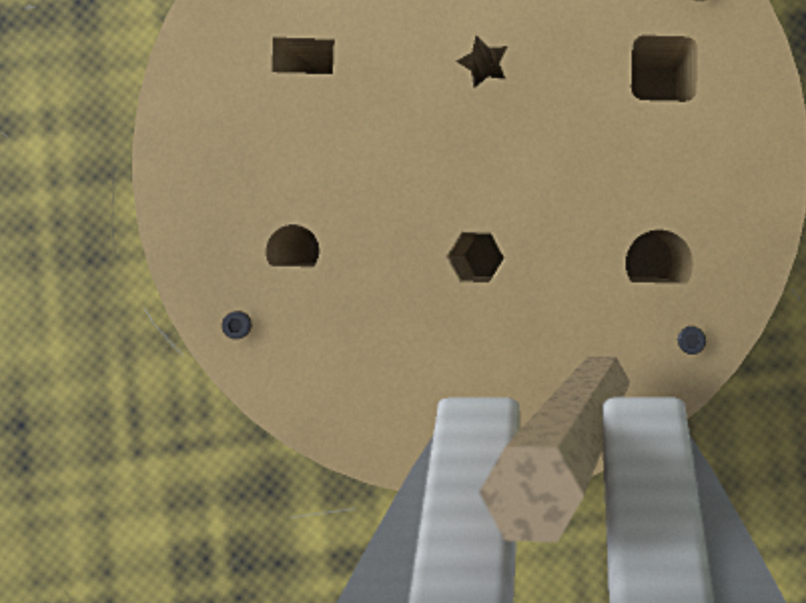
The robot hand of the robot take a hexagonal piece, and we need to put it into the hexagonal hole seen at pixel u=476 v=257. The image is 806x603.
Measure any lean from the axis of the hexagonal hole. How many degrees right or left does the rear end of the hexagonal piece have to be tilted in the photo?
8° right.

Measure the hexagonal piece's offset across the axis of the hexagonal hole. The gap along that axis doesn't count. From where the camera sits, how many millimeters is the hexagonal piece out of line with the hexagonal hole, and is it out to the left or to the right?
17.7 mm, to the right

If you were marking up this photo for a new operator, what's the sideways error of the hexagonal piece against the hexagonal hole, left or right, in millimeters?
Right, 17.7 mm

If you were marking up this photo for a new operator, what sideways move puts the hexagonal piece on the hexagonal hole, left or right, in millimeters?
Left, 17.7 mm

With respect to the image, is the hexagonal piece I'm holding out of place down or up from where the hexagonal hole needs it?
down

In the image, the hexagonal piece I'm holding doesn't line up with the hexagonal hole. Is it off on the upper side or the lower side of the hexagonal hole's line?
lower
